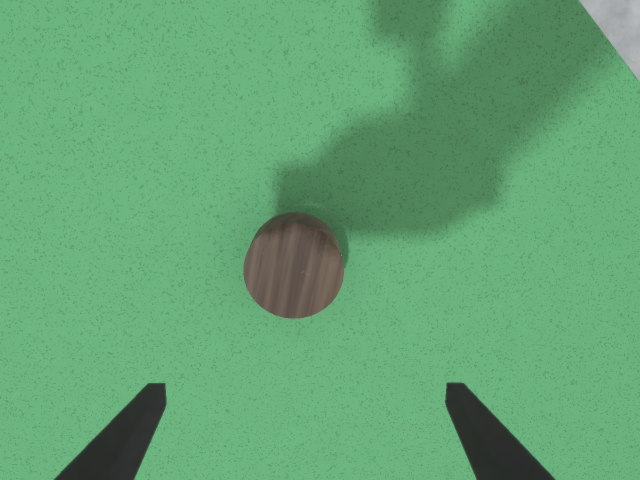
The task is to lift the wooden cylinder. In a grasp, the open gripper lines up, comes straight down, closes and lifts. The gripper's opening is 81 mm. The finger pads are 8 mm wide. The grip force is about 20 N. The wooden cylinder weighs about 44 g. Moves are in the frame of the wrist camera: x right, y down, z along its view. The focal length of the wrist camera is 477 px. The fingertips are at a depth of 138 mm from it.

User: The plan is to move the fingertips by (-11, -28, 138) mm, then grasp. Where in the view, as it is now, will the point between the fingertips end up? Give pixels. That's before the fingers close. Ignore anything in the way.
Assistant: (293, 267)

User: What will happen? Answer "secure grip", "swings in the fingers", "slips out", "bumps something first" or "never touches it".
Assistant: secure grip
